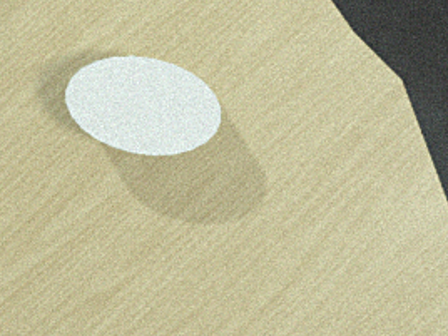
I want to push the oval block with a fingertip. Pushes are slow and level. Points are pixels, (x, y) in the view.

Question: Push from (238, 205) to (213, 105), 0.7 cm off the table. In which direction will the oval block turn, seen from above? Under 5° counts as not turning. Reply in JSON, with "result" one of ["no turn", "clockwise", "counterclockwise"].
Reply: {"result": "counterclockwise"}
